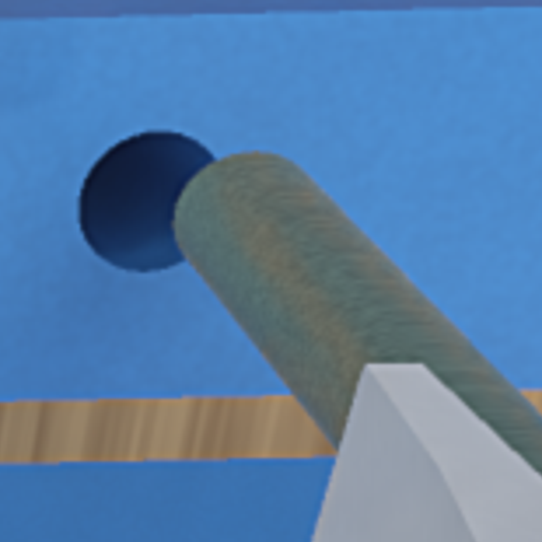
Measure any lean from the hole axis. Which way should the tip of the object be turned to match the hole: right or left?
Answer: Left
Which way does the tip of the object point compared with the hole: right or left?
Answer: Right
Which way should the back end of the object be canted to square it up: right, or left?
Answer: It should be canted right.
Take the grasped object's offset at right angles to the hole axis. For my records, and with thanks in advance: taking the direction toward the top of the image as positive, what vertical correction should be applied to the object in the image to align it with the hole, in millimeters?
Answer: -2.0 mm
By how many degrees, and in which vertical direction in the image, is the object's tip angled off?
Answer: 6° up
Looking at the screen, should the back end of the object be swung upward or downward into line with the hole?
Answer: upward
